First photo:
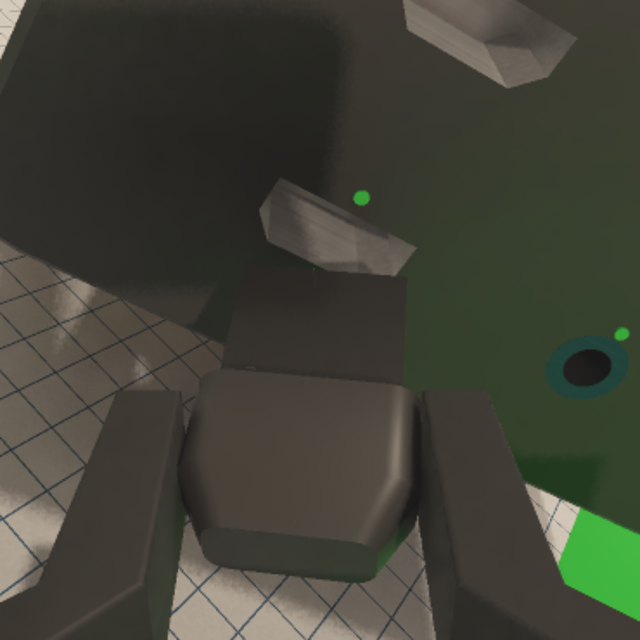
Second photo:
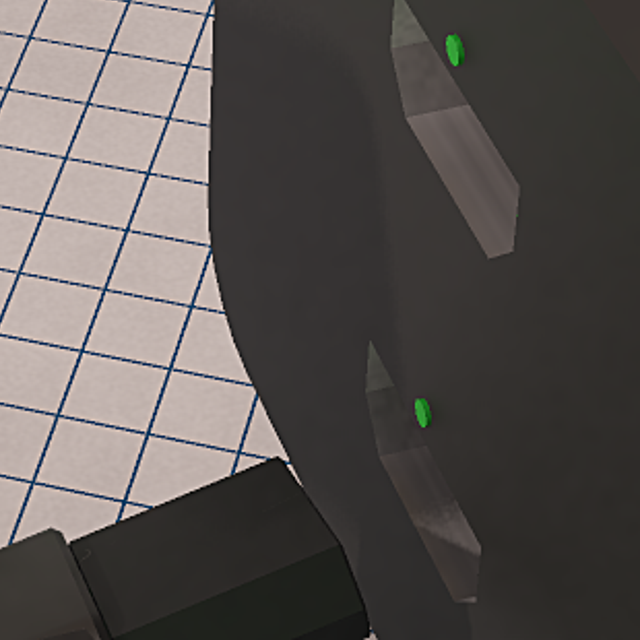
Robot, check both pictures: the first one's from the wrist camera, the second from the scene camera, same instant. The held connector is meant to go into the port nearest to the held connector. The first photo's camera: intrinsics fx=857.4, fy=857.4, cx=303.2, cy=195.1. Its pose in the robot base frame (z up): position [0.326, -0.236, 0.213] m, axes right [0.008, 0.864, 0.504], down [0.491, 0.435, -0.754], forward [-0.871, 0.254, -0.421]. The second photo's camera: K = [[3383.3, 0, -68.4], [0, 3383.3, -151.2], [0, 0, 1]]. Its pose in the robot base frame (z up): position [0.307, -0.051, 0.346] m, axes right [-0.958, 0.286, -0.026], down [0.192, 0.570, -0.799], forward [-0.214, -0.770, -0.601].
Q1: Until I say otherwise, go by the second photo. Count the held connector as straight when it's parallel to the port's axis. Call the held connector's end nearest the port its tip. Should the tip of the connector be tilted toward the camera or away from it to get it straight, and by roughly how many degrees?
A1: Away from the camera, 11°
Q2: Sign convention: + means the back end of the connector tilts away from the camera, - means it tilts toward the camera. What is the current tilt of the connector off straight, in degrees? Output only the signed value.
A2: +11
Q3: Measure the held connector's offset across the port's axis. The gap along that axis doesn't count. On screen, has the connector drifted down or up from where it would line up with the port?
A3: Down
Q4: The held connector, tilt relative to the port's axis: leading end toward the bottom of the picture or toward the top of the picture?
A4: up
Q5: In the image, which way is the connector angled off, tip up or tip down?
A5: Tip up
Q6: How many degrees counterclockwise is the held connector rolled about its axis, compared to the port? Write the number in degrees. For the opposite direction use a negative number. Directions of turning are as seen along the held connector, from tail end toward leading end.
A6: 30
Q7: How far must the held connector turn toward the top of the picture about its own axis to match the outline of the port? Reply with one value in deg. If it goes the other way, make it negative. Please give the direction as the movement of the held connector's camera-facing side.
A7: -30
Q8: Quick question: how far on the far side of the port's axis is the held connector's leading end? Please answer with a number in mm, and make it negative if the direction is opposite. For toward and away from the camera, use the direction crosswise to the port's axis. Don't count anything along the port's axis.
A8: 2.0
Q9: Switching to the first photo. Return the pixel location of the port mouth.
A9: (331, 239)
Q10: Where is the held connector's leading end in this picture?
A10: (325, 291)
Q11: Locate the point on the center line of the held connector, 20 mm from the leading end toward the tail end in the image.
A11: (306, 426)
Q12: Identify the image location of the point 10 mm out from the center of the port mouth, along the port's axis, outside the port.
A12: (333, 282)
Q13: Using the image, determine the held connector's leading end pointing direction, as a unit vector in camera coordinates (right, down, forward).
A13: [0.12, -0.65, 0.75]
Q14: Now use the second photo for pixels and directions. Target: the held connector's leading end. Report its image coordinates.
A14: (329, 549)
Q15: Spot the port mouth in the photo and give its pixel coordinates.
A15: (419, 484)
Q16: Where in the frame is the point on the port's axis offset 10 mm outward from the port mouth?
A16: (288, 514)
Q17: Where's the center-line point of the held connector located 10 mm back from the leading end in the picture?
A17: (201, 602)
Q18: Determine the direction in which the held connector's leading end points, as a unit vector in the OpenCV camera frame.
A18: [0.93, -0.37, 0.05]
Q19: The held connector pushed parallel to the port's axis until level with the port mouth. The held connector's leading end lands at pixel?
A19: (422, 527)
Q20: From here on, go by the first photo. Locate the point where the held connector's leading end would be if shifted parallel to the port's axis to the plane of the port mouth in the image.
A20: (324, 261)
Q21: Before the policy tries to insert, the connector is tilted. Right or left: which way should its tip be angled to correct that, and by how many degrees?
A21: Left, 7 degrees
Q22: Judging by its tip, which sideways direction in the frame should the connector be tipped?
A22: Left
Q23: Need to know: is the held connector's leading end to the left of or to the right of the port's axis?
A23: left
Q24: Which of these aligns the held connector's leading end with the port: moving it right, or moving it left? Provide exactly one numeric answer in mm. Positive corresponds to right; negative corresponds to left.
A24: 1.0
